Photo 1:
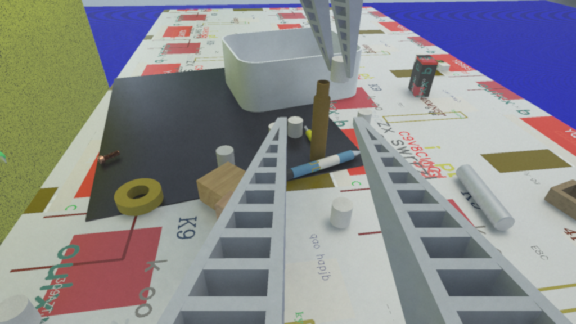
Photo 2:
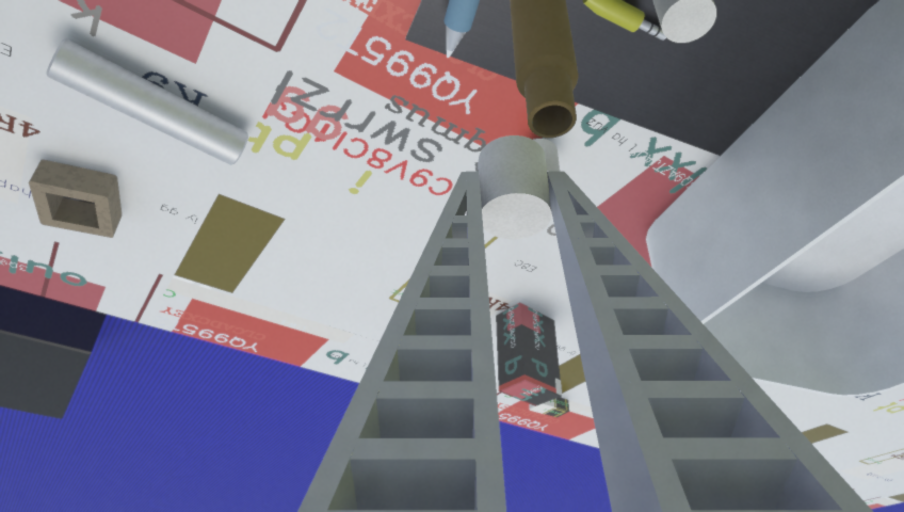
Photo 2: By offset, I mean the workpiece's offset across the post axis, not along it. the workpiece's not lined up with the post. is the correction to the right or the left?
to the right
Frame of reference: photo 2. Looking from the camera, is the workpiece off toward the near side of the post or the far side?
Far side
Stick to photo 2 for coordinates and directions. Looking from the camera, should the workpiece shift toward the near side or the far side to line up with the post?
Near side
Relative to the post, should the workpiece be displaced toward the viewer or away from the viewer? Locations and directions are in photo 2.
Toward the viewer
